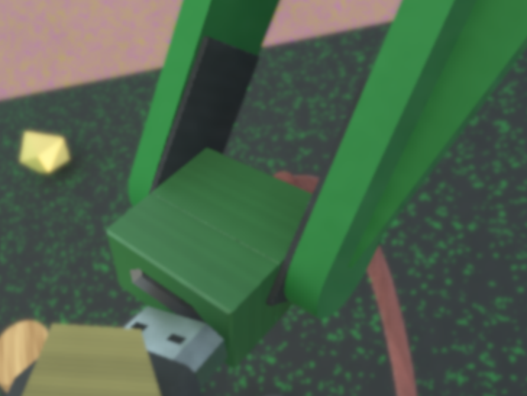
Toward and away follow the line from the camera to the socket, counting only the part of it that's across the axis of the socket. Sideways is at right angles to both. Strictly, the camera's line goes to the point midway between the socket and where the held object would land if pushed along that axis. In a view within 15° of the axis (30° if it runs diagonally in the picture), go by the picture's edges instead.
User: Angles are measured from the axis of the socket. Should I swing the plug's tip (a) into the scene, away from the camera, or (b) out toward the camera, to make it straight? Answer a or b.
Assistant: b
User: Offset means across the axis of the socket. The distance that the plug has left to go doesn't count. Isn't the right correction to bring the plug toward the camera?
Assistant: No
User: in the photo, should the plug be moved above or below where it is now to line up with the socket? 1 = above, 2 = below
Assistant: 1
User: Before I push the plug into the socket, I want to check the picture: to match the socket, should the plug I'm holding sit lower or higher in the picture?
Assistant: higher
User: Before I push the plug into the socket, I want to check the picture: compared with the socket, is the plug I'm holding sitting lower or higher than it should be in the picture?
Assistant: lower
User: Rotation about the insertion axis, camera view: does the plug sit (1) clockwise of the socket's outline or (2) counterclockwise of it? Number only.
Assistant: 2
